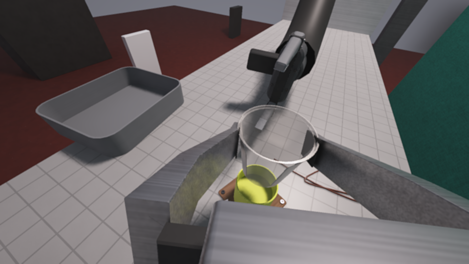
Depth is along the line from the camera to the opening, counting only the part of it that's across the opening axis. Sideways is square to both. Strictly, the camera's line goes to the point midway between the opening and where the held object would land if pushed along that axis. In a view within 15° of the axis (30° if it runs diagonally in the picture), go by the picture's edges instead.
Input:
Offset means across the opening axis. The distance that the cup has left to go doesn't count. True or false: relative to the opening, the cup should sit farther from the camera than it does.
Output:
False
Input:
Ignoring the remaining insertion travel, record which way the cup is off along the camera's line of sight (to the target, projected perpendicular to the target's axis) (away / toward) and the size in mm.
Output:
Away, 2.1 mm
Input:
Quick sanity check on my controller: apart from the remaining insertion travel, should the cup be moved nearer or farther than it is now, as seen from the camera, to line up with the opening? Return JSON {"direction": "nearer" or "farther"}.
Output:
{"direction": "nearer"}
